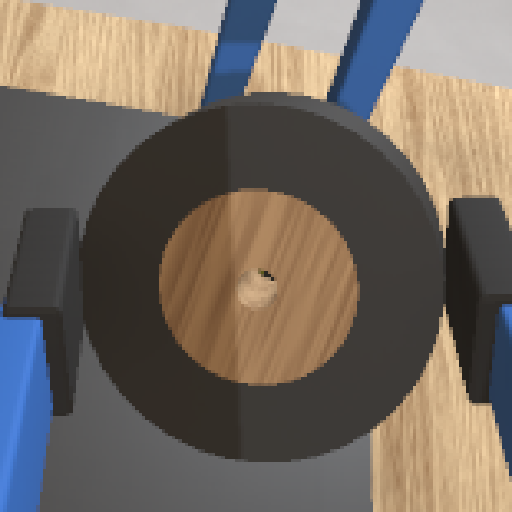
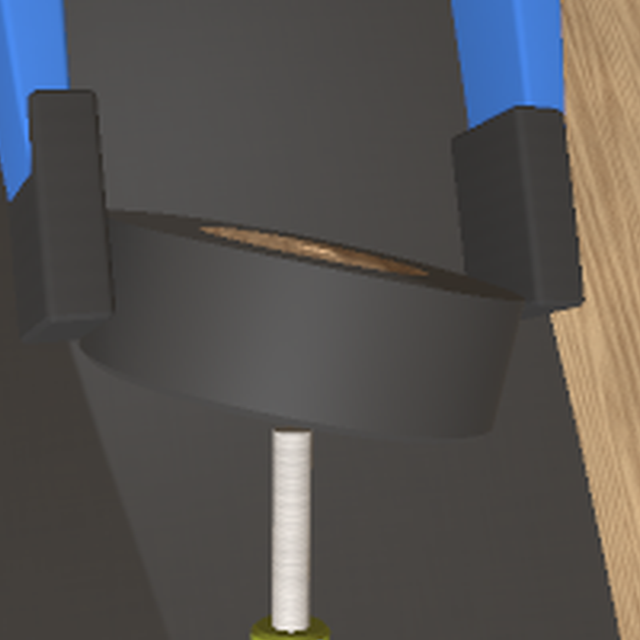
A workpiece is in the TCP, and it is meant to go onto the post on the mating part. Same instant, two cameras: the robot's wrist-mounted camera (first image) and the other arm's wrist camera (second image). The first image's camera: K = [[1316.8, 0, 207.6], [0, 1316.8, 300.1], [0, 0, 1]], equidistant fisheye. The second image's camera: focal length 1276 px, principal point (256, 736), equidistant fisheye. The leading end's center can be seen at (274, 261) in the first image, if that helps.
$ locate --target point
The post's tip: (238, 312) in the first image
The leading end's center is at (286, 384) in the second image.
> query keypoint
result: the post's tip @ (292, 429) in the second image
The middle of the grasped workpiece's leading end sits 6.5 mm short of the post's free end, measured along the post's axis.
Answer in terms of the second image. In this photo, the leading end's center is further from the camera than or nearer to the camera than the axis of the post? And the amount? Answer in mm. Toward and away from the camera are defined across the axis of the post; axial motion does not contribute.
nearer, 9.7 mm
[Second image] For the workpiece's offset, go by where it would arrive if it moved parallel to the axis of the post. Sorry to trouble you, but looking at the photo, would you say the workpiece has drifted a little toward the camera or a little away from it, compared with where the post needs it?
toward
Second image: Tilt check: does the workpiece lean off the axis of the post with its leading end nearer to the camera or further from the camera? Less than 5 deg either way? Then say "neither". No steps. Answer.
neither
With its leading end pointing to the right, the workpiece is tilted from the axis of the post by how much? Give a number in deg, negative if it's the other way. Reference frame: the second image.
-11
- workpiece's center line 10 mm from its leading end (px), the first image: (262, 281)
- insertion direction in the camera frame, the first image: [0.01, -0.33, 0.94]
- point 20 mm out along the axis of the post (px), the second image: (293, 242)
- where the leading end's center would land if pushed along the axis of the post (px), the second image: (285, 449)
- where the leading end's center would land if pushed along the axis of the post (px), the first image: (272, 246)
